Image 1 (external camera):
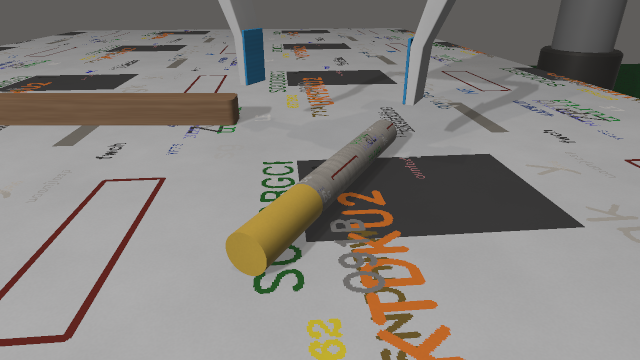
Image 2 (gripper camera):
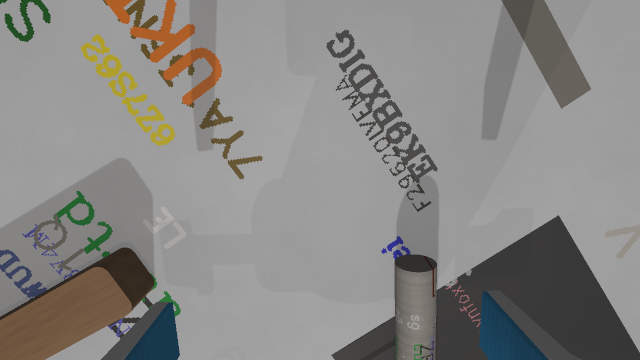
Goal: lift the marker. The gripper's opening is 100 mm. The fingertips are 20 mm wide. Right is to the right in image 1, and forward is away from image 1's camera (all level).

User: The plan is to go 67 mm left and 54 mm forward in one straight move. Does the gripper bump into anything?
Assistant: No
